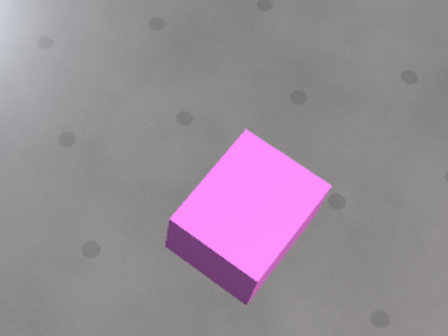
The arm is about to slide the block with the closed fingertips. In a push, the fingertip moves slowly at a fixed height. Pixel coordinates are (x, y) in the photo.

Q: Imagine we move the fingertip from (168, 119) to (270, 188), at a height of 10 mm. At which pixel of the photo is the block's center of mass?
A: (246, 216)

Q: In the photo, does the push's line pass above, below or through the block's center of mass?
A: Above it

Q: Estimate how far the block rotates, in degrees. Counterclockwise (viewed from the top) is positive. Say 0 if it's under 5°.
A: -33
